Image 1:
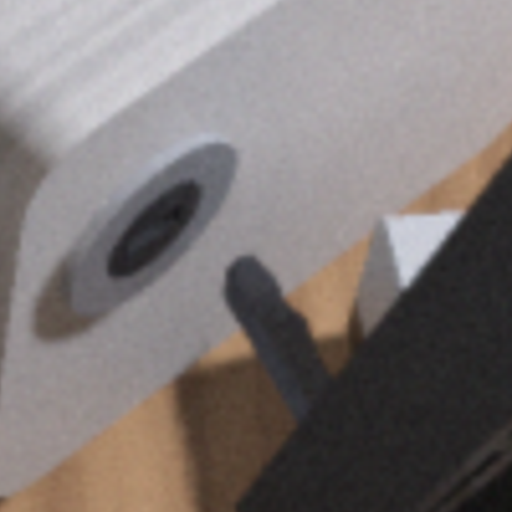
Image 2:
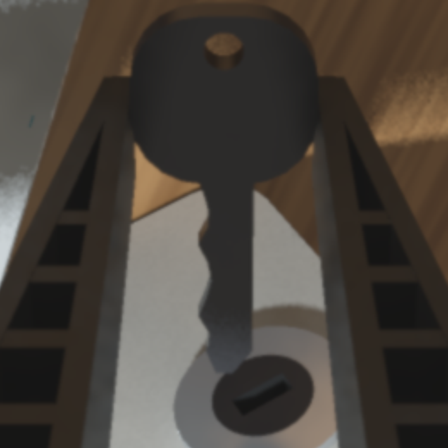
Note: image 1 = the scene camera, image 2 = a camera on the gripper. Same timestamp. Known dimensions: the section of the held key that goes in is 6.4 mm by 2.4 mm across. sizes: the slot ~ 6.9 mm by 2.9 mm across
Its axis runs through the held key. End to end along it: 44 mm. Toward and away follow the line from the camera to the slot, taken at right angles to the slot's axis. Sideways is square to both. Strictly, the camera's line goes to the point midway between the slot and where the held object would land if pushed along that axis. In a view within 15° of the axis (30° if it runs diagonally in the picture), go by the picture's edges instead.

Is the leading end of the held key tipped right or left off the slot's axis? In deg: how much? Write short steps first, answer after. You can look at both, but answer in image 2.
Leading end at (224, 366)
30 mm back along its center line: (224, 134)
If it were straight, that would be at (161, 171)
The difference has a component of 70.8 px right
At about 9.78 px/mm, that's 70.8 / 9.78 = 7.2 mm
Its tail end leans asin(7.2 / 30) = 14° that way, so its leading end points left
So: 14° left

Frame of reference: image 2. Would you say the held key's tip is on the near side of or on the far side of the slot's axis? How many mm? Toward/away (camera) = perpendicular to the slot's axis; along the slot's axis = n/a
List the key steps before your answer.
Image 2: leading end at (224, 366), slot at (262, 394)
Image 1: leading end at (238, 262), slot at (154, 229)
Let g be the gap along the axis, d the offset away from image 2's camera, and s the offset to the right in image 2
s ≈ -3.3 mm
In image 2 it looks 4.3 mm out along the axis: 0.66 g + 0.75 d + 0.01 s = 4.3
In image 1 it looks 7.7 mm out along the axis: 0.94 g + 0.25 d - 0.24 s = 7.7
Solving: g = 7.6 mm, d = -0.9 mm
So: 0.9 mm to the near side

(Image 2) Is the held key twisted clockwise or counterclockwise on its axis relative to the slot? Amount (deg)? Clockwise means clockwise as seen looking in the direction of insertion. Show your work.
Across its leading end, its midline runs from (215, 366) to (232, 366)
Matched to the slot, that would run from (216, 368) to (231, 364)
So it's rolled about 26° clockwise
So: 26° clockwise

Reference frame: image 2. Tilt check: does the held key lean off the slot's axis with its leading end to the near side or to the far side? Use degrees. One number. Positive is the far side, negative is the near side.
-8

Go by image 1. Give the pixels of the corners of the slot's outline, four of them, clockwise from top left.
(129, 240), (182, 202), (179, 219), (126, 257)

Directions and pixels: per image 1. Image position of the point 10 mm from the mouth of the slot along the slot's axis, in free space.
(230, 298)

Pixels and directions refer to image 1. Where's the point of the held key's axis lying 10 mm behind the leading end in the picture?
(291, 349)

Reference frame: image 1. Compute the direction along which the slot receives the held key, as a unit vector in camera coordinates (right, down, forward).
[-0.60, -0.62, 0.50]

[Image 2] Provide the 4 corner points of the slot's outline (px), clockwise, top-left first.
(231, 400), (282, 373), (293, 388), (242, 416)

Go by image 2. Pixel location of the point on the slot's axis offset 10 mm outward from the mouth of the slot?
(245, 338)

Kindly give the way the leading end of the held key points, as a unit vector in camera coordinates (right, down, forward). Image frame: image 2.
[0.00, 0.87, 0.50]

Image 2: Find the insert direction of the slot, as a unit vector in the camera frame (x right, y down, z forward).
[0.21, 0.74, 0.64]

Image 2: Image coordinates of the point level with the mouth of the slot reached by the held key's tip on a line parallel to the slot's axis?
(237, 409)

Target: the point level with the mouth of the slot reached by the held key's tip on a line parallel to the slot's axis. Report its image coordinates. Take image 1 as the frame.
(181, 210)
